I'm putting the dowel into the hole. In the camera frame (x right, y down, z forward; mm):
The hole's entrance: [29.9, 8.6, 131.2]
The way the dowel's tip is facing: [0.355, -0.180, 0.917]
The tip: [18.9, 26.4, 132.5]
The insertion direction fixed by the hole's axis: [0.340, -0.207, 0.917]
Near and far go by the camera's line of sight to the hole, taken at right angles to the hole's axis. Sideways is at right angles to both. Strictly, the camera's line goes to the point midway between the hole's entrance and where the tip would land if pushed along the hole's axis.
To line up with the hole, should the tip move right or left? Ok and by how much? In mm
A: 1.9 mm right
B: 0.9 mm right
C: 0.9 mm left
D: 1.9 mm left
A
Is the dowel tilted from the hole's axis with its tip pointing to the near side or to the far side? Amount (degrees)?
far side, 1°
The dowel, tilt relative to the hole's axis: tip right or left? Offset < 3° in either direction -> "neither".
neither
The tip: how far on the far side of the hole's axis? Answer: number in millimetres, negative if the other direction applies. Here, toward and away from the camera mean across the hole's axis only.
20.0
